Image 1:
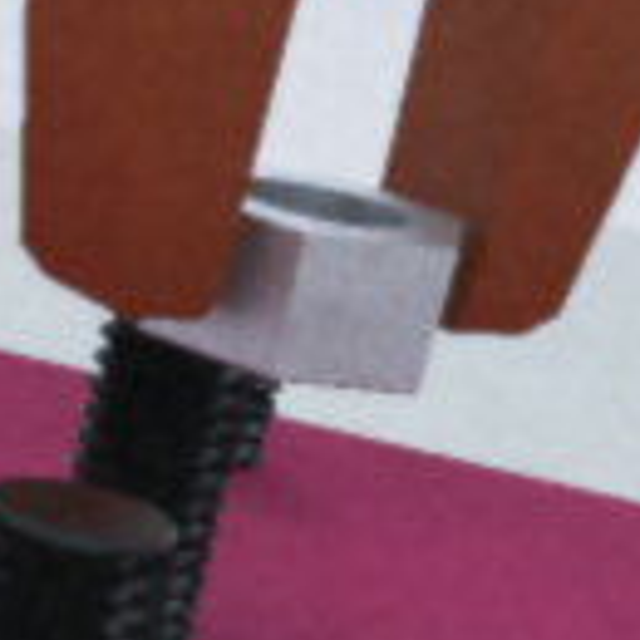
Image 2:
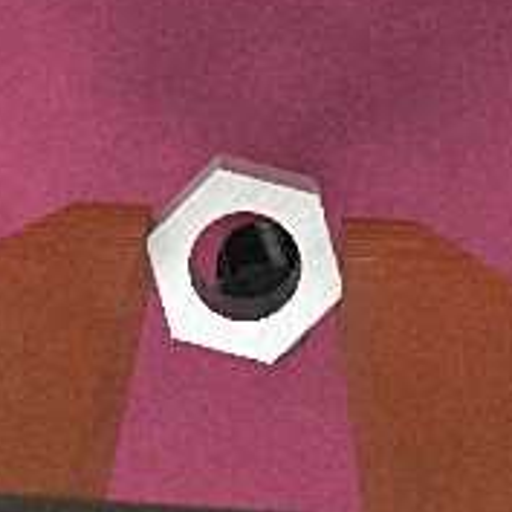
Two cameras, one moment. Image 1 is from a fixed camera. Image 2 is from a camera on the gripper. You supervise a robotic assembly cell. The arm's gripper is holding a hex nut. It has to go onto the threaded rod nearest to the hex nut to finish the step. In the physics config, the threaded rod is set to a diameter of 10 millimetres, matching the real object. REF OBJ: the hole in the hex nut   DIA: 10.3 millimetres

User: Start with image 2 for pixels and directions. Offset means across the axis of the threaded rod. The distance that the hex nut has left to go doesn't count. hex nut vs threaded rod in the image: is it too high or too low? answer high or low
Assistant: high
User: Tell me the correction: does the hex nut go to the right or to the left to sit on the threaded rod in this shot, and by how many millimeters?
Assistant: To the right, 2 millimeters
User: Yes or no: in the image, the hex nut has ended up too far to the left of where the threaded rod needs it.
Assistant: Yes
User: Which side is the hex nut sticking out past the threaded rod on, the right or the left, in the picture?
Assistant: left
